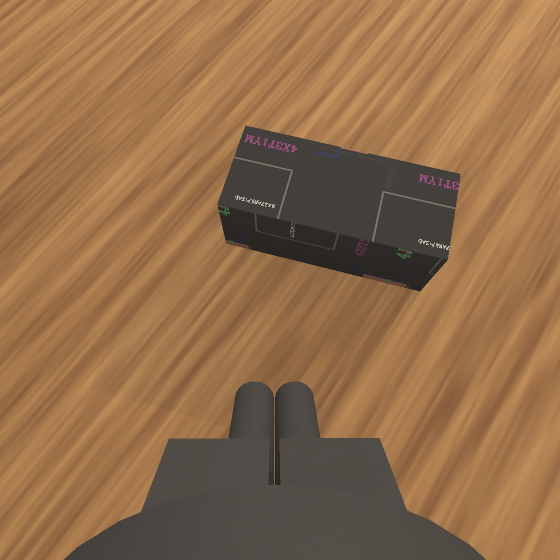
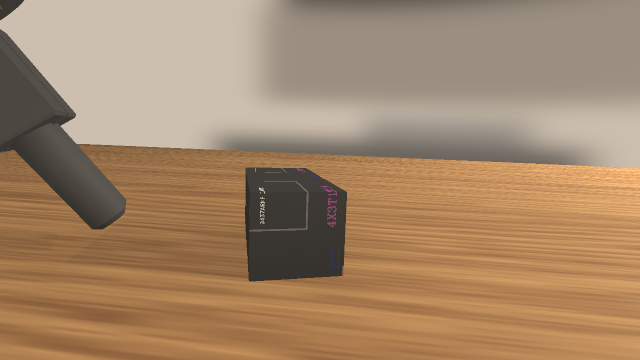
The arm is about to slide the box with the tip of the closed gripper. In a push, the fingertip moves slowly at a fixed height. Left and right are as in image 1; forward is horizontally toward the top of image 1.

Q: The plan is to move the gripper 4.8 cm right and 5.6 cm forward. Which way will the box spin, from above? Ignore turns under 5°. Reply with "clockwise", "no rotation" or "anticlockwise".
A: anticlockwise
